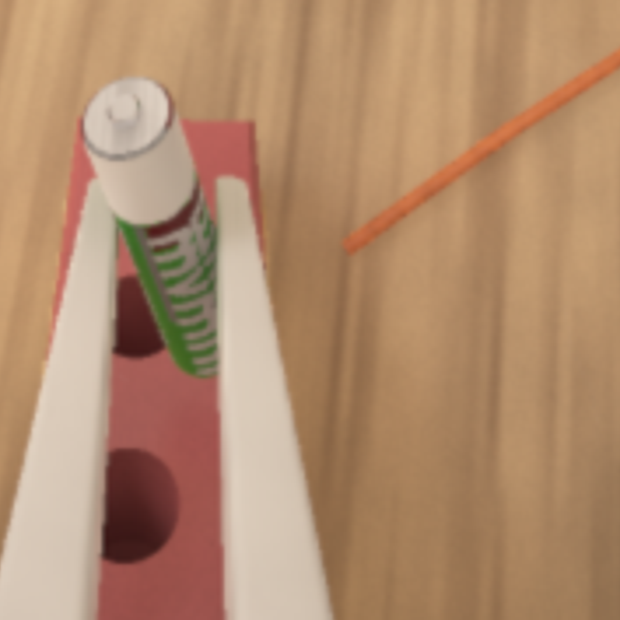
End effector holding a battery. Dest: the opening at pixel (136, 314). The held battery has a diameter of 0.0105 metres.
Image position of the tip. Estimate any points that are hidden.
[207, 335]

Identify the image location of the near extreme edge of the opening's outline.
[134, 358]

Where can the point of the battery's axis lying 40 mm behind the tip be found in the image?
[134, 138]

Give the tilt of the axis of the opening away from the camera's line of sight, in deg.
37.7 degrees

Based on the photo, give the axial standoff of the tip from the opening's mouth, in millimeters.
9.7 mm

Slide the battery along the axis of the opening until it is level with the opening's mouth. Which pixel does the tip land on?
[205, 387]

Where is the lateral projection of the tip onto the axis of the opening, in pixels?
[136, 264]

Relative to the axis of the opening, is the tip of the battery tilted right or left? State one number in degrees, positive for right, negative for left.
13.2

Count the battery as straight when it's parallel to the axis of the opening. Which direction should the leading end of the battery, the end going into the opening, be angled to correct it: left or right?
left

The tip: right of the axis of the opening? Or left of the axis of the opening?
Right

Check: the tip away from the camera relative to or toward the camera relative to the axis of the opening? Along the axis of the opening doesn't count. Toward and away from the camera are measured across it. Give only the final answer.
Toward

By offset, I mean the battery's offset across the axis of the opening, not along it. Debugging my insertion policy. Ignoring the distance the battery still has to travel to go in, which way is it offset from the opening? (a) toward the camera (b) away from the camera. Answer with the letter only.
a

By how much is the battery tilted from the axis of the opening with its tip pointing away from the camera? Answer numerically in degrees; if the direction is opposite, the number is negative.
8.8

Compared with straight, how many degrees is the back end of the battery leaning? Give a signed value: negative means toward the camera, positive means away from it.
-8.8°
